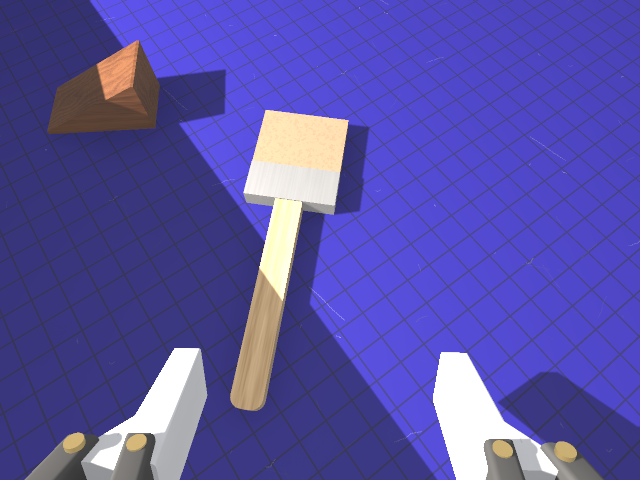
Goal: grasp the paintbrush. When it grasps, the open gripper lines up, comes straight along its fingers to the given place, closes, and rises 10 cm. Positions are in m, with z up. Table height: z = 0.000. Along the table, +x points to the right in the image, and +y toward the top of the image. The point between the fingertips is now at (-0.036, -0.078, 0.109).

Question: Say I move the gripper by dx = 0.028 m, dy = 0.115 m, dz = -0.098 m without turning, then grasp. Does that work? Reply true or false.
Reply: false

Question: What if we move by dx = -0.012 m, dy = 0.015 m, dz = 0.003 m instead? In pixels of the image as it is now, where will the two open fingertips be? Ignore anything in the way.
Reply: (170, 327) and (397, 331)

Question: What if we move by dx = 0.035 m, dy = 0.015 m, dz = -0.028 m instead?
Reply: (310, 342) and (501, 346)
